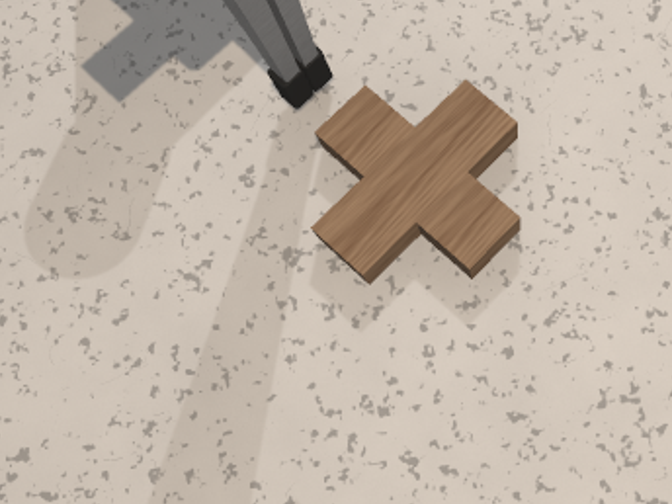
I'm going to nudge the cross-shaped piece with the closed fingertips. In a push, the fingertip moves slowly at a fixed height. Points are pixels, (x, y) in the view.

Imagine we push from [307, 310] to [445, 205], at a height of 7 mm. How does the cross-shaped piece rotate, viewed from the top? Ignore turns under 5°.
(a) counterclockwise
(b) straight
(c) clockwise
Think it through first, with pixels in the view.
In the view, it goes mostly right.
The center of mass is at [418, 181].
The push's line passes below the center of mass.
Pushing right, below the center of mass, turns it counterclockwise.
Answer: a
